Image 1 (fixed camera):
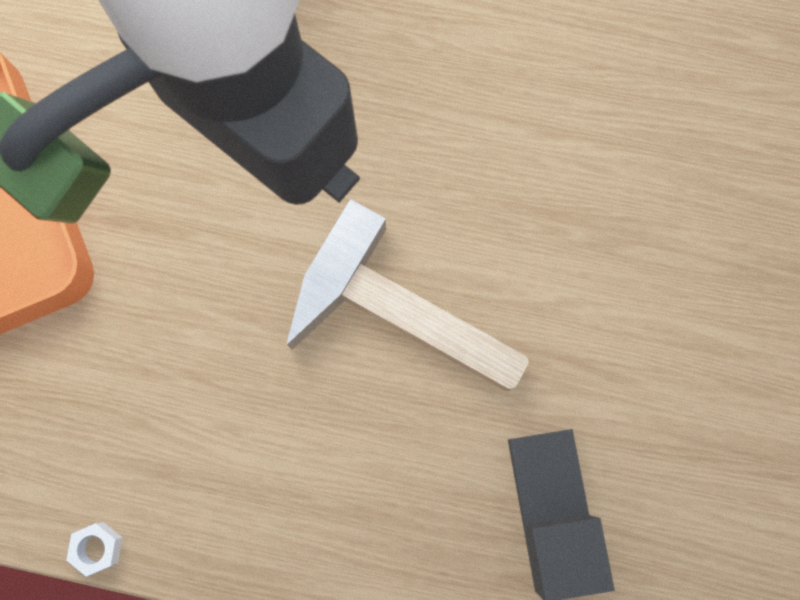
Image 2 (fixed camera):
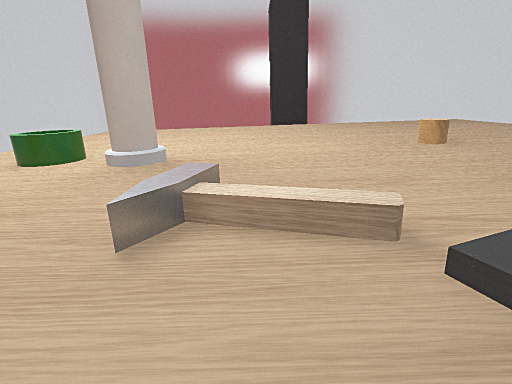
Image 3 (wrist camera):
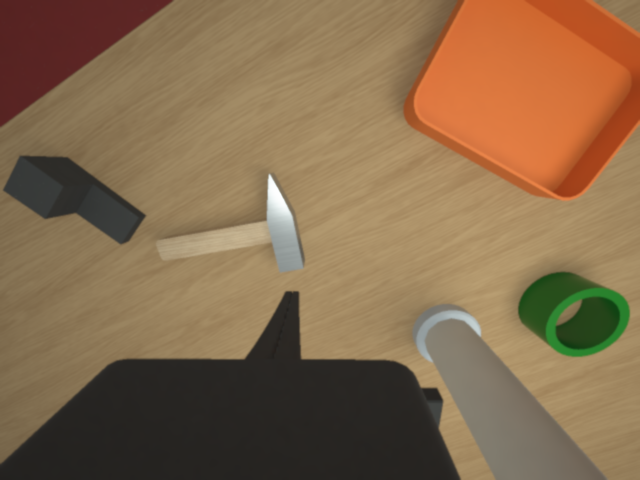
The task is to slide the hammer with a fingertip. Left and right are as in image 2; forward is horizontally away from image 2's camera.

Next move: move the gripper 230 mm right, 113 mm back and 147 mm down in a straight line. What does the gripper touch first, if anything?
Nothing
